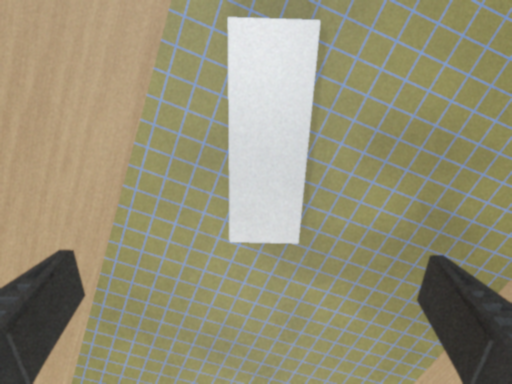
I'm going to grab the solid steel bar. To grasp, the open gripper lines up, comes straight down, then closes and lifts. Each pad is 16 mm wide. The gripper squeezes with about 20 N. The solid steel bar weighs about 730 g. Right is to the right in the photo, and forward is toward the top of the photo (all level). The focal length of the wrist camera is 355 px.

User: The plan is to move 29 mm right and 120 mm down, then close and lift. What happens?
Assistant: It's held firmly, and lifts cleanly.
